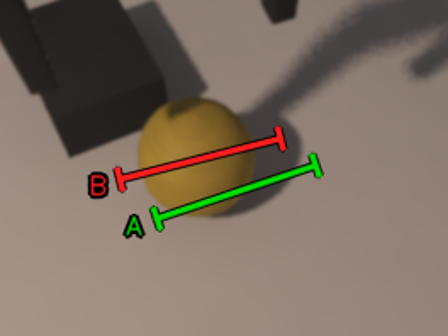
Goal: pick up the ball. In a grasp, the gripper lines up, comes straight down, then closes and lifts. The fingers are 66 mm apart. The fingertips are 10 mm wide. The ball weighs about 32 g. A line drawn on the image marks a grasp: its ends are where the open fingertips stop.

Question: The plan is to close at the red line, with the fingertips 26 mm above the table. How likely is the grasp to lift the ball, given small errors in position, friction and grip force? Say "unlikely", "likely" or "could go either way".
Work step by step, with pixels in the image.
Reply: Open fingertips: (119, 179) and (280, 138)
Way in: clear.
The fingers overlap it by 21 mm from their tips.
Width at the pads: 46 mm
Once gripped, the pads press on it about 10° from head-on.
Weight: about 32 g
Center of mass: (196, 158), 3 mm horizontally from the middle of where it's gripped
The pads can hold that.
Answer: likely
